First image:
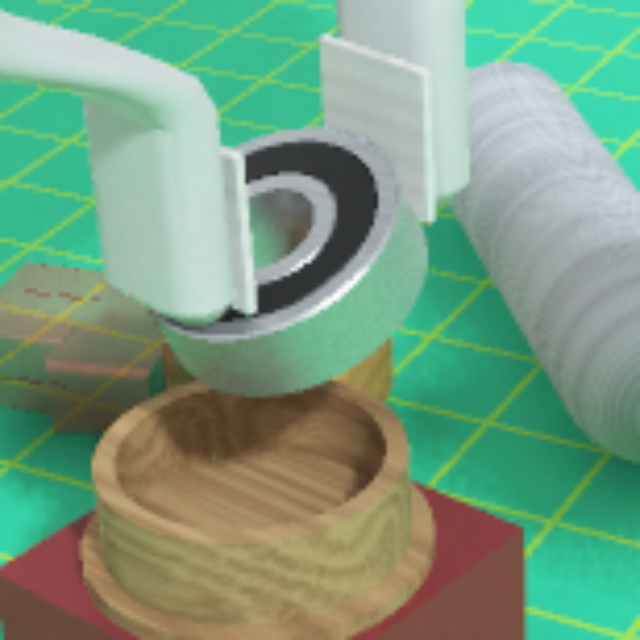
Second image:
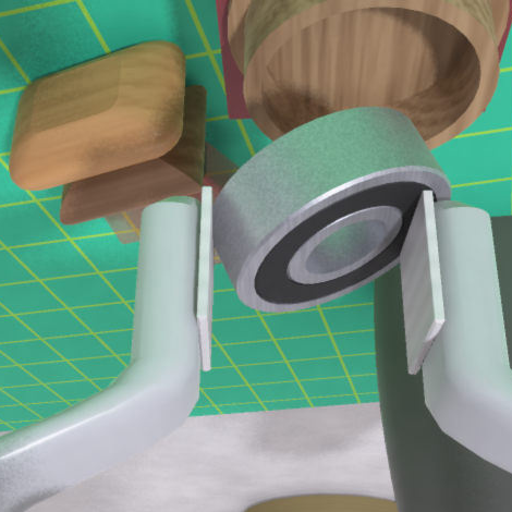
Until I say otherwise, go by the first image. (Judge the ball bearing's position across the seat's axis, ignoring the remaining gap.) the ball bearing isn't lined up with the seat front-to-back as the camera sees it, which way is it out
back, away from the camera
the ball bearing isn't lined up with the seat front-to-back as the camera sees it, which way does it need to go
forward, toward the camera
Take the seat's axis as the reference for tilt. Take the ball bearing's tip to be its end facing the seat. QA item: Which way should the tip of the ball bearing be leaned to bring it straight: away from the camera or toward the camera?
The tip should be leaned 16.1° toward the camera.
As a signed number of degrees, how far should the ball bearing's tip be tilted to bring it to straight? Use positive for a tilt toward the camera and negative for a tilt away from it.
+16.1°
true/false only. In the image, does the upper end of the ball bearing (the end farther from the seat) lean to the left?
true
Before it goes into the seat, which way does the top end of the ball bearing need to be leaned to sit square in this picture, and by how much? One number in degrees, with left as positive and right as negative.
-18.4°
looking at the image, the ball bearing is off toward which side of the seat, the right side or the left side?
the right side
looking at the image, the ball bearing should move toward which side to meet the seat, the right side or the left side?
the left side
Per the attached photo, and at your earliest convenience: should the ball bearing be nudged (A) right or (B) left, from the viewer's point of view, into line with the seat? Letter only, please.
B
